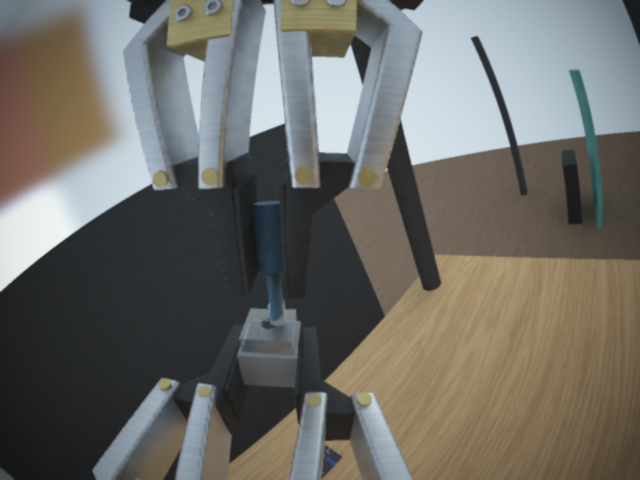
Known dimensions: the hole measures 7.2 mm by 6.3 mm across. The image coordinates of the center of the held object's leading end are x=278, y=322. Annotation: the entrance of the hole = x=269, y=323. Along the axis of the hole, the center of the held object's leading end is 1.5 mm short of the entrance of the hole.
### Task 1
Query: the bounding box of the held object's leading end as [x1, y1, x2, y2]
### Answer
[270, 318, 286, 326]
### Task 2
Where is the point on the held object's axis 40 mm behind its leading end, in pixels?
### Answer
x=269, y=212
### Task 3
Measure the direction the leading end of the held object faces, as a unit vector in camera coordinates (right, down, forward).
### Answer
[0.03, 0.97, 0.24]
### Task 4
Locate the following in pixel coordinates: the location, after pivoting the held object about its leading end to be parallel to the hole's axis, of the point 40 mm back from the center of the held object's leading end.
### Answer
x=270, y=215
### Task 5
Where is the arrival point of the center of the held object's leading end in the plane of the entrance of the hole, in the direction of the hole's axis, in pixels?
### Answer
x=278, y=325
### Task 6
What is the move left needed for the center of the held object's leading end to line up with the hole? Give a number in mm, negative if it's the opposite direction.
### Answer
+3.5
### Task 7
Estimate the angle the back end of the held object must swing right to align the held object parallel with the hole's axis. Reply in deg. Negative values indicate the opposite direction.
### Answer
0
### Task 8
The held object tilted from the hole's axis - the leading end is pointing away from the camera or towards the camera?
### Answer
Towards
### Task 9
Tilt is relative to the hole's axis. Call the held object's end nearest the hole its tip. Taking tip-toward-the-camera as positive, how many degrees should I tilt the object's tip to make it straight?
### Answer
-6 degrees
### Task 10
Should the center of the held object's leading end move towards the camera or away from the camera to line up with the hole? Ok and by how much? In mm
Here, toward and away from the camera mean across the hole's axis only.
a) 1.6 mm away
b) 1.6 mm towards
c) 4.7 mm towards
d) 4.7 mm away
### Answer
a
